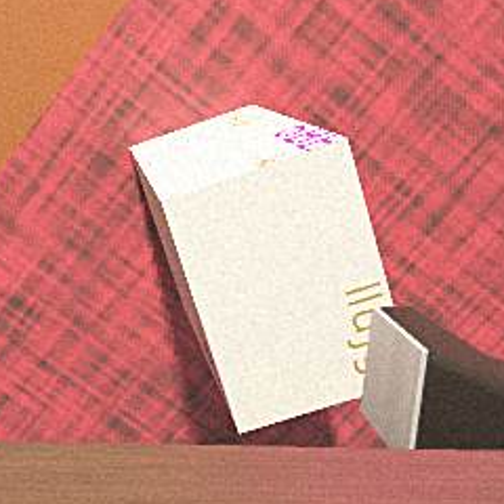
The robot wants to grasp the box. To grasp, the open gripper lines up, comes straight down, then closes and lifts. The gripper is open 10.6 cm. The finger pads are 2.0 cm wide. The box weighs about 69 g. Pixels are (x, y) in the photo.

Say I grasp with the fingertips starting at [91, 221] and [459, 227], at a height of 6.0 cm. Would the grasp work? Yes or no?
Yes
